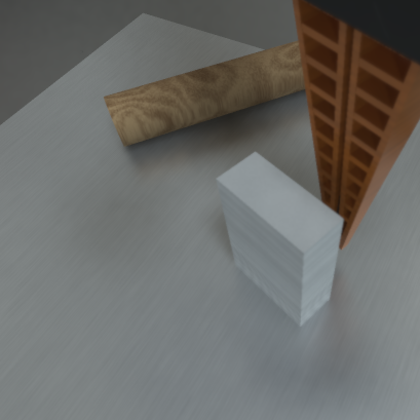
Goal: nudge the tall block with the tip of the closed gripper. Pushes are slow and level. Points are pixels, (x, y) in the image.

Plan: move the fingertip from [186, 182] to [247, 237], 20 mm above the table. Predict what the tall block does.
It slides along with almost no turn.
